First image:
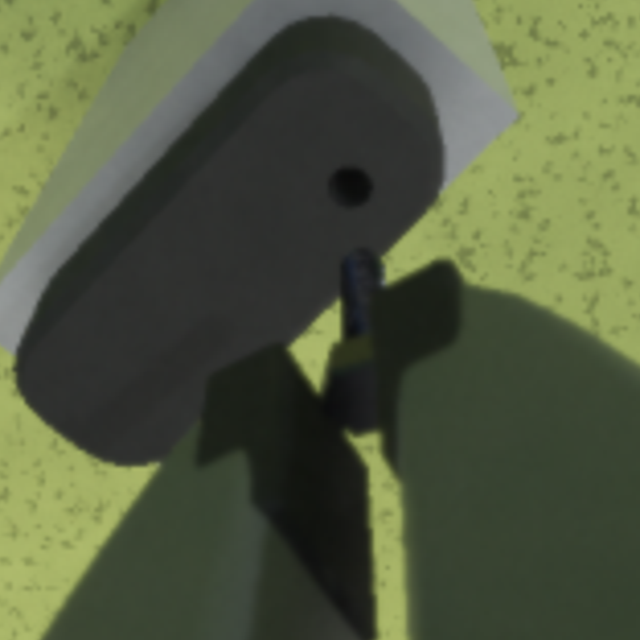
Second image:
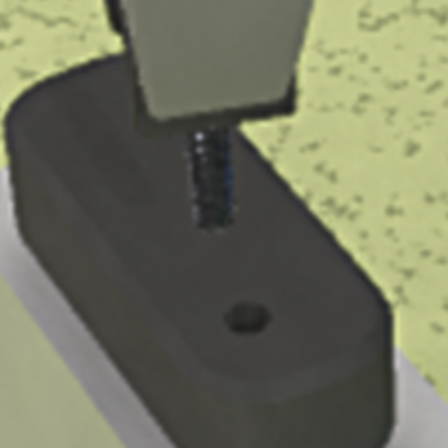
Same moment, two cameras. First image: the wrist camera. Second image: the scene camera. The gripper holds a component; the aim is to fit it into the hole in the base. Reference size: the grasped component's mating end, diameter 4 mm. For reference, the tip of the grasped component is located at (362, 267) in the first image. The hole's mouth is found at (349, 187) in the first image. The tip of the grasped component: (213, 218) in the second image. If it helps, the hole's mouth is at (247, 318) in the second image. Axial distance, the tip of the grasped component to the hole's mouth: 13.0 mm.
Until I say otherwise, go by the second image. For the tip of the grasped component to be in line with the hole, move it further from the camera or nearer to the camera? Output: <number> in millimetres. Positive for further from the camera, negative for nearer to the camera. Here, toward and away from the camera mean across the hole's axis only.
0.2
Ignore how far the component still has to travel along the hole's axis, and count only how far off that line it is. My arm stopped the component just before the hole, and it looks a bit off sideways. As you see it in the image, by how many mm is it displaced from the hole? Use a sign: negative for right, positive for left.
+2.4 mm
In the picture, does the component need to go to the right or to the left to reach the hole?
It needs to go to the right.
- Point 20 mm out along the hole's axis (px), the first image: (351, 282)
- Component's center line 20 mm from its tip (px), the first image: (366, 389)
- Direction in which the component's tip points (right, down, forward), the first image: [0.00, -0.36, 0.93]
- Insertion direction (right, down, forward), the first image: [0.00, -0.36, 0.93]
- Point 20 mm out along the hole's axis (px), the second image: (236, 156)
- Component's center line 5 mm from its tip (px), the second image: (210, 176)
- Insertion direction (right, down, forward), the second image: [0.04, 0.74, 0.67]
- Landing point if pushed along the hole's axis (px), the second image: (221, 321)
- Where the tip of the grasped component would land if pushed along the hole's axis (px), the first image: (360, 208)
